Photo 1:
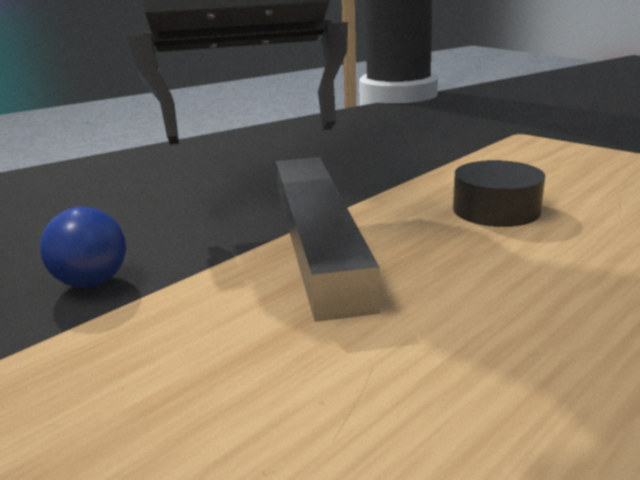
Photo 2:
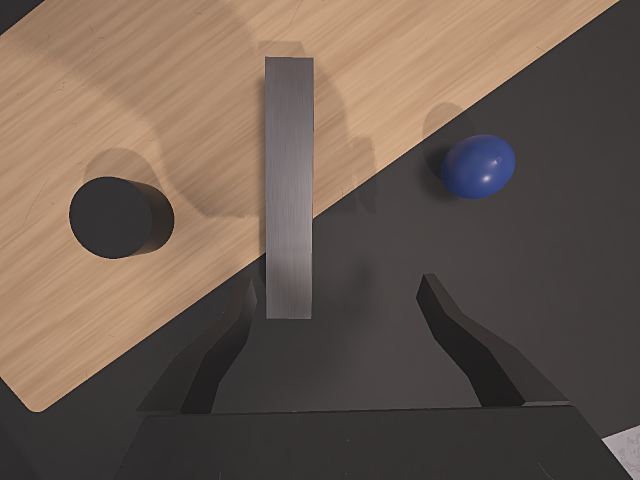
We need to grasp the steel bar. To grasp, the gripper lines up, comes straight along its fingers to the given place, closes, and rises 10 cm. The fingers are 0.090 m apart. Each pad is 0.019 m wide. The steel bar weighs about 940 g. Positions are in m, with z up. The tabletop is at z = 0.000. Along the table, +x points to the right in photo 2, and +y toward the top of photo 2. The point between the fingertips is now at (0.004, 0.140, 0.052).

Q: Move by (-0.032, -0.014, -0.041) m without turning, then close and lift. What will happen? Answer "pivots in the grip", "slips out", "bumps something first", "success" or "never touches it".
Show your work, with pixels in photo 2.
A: Open fingertips: (226, 292) and (350, 290)
Their height above the table: 0.011 m
Way in: clear.
The fingers overlap it by 0.019 m from their tips.
Width at the pads: 0.030 m
Once gripped, the pads press on it head-on.
Weight: about 940 g
Center of mass: (291, 195)
That's more twist than the pads can resist.
Answer: pivots in the grip

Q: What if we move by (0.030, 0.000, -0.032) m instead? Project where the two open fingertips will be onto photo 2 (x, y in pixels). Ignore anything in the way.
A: (311, 276) and (443, 273)
